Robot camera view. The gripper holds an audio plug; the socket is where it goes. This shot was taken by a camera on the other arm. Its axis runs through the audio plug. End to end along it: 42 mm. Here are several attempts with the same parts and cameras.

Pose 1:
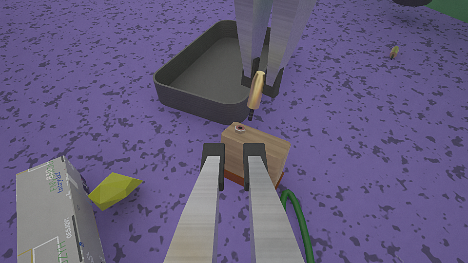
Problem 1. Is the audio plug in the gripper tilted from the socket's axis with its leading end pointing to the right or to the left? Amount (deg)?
2 deg left
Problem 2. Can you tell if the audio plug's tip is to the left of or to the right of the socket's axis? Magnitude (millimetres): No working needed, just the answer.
6.8 mm right
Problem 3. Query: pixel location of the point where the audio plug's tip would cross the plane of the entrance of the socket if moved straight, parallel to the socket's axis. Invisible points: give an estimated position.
[247, 132]
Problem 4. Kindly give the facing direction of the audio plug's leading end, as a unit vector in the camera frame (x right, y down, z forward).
[-0.15, 0.78, 0.60]

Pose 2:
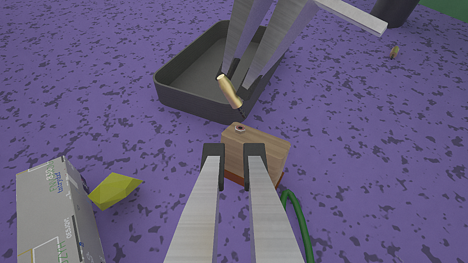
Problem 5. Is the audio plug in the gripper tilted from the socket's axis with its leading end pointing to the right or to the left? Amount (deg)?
33 deg right
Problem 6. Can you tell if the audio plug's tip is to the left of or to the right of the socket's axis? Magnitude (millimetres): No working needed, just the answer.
2.4 mm right
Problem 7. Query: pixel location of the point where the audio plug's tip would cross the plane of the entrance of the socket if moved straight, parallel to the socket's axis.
[243, 128]
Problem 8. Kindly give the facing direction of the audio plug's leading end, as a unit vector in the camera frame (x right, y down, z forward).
[0.46, 0.69, 0.56]
